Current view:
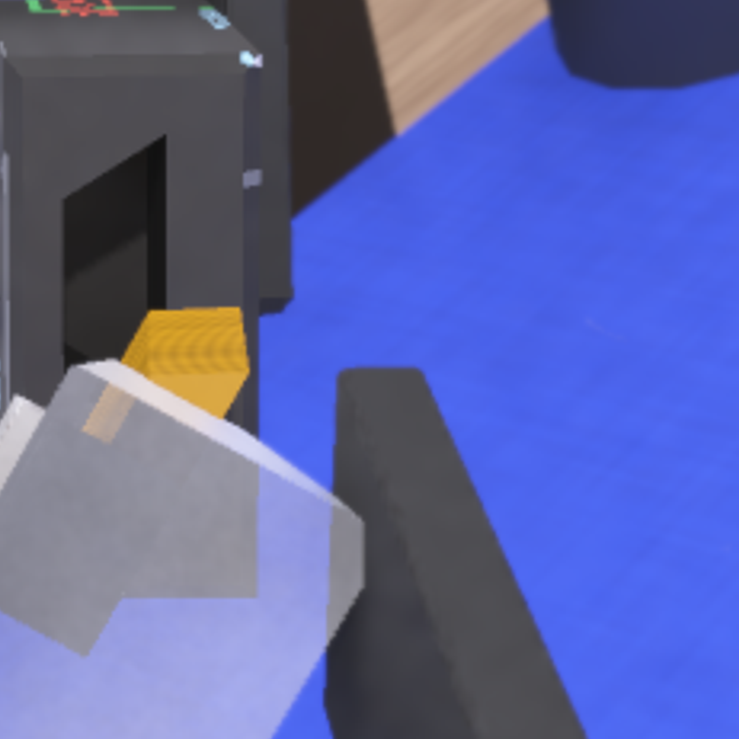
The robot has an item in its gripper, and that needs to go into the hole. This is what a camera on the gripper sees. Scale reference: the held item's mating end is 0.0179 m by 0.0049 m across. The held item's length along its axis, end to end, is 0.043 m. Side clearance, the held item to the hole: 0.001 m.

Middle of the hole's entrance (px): [114, 292]
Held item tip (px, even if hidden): [138, 403]
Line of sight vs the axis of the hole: 13 deg
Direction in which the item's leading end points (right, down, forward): [0.13, -0.14, 0.98]
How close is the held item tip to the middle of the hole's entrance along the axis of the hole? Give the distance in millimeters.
Can't tell exactly when looking along the axis: roughly 1 to 20 mm. A side view would settle it.
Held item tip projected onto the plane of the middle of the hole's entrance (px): [129, 376]
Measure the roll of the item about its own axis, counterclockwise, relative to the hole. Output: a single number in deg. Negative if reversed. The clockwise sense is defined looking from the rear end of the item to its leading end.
-29
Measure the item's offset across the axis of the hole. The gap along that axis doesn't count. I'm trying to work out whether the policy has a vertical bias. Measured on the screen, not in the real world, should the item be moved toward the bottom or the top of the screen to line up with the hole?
Top
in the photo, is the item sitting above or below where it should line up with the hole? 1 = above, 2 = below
2
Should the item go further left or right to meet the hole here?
left
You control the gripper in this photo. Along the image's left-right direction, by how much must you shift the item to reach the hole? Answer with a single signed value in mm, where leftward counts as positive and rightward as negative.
+1.1 mm
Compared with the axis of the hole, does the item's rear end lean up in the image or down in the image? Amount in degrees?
0 deg
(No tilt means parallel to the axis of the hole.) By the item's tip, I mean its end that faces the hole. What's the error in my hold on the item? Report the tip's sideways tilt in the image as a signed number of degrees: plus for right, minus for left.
5°
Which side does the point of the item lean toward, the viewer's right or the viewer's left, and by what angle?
The viewer's right, 5°
